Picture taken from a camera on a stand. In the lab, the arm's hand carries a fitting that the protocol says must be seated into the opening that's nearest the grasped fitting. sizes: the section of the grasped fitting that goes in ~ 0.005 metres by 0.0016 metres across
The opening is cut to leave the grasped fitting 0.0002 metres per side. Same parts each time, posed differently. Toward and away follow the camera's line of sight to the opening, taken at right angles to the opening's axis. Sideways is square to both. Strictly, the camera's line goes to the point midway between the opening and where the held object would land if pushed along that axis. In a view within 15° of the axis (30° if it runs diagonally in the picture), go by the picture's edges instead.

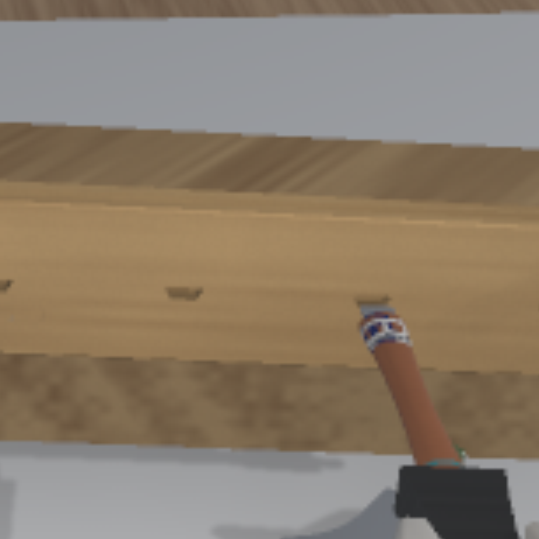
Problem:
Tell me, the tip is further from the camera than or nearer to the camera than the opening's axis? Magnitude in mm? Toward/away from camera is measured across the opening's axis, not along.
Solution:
0.0 mm
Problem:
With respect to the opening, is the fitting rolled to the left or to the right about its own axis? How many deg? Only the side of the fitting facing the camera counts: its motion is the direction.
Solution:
0°
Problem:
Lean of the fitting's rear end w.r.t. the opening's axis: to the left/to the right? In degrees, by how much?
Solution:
0°
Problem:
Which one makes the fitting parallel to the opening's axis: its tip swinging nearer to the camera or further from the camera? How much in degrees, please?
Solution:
0°

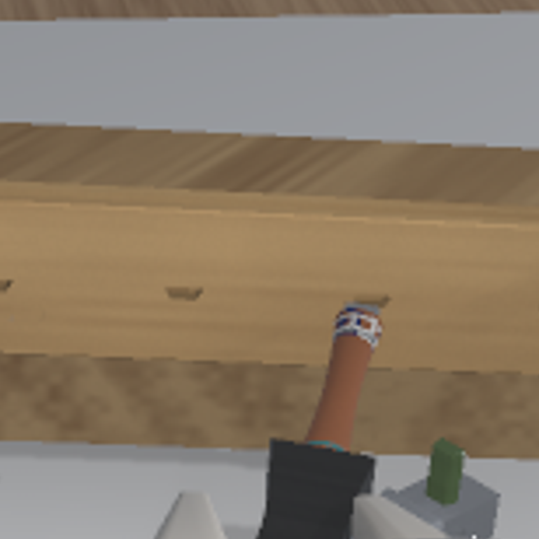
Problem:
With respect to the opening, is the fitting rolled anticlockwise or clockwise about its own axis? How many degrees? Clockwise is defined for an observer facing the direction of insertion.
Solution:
anticlockwise, 1°
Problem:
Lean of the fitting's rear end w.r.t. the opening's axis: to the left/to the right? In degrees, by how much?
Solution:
left, 15°
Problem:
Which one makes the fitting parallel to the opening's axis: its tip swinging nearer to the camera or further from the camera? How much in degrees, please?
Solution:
nearer, 9°

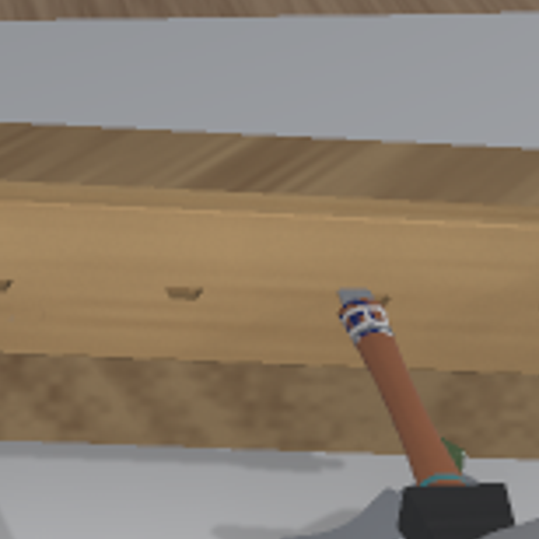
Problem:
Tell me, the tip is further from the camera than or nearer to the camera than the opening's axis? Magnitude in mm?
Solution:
nearer, 2.8 mm
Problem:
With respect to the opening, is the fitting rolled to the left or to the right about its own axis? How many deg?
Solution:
left, 1°
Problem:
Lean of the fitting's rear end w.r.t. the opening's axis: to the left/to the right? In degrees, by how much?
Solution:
right, 2°
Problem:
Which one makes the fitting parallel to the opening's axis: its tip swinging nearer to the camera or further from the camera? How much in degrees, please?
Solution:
further, 9°
